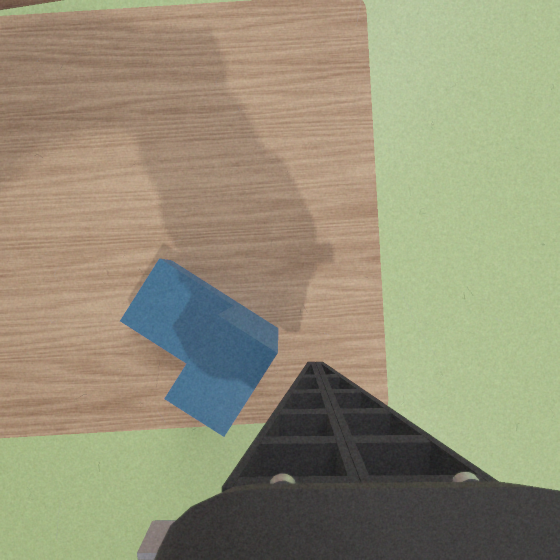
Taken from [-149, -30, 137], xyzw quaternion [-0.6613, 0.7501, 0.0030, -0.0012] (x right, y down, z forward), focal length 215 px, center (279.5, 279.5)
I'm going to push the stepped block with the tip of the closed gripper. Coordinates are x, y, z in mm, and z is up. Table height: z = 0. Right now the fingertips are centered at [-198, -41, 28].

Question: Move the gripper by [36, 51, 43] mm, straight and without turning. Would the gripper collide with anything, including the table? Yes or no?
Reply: Yes

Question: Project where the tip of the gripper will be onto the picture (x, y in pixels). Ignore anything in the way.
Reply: [157, 339]
